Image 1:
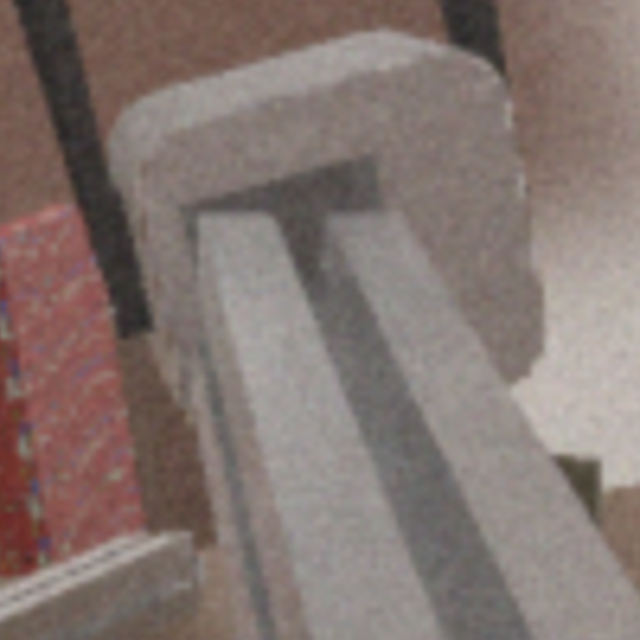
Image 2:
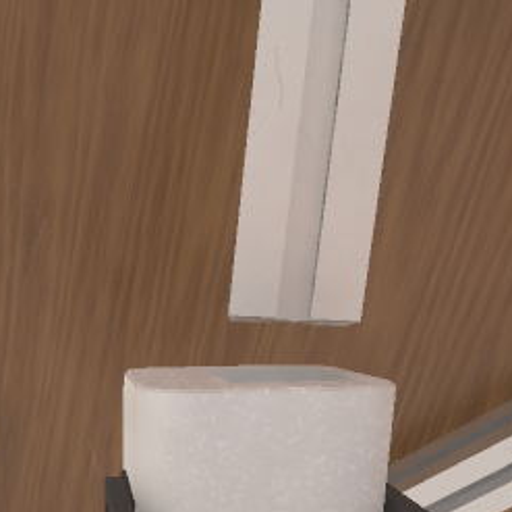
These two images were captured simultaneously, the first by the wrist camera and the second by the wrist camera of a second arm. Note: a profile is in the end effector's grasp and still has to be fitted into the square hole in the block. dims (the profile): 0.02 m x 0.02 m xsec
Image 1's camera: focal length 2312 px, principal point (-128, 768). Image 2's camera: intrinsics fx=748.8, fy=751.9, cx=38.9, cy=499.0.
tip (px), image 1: (293, 310)
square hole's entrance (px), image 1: (296, 275)
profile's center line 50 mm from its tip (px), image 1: (349, 460)
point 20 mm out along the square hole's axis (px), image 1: (329, 307)
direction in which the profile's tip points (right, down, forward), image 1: [0.07, -0.43, 0.90]
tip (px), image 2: (289, 321)
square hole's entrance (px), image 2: (276, 374)
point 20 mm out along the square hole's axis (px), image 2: (284, 252)
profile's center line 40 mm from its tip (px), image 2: (321, 64)
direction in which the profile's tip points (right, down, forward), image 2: [-0.06, 0.98, 0.20]
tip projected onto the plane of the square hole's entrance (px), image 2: (286, 373)
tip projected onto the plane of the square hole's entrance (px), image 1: (279, 296)
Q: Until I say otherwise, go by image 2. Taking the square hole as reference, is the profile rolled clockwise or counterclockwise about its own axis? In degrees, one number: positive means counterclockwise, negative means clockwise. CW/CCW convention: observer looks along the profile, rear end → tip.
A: -14
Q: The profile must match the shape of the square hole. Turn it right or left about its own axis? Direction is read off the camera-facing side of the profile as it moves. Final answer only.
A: right
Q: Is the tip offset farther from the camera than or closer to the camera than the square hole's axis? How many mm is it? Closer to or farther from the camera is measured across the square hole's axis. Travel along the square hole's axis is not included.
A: farther, 2.3 mm
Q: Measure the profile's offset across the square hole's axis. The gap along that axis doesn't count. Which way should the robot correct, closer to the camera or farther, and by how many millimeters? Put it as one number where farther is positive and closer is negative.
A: -2.3 mm
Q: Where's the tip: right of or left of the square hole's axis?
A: right
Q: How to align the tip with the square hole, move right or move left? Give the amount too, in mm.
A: left, 1.6 mm
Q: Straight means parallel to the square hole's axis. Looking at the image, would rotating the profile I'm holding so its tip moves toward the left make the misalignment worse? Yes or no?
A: Yes
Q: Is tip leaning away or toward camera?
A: toward
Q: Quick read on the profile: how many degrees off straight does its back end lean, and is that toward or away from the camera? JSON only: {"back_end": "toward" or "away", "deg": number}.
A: {"back_end": "away", "deg": 5}
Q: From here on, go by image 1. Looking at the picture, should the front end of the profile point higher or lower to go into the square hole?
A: lower
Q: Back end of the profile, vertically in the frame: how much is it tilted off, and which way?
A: 5°, down
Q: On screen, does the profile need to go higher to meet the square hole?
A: Yes
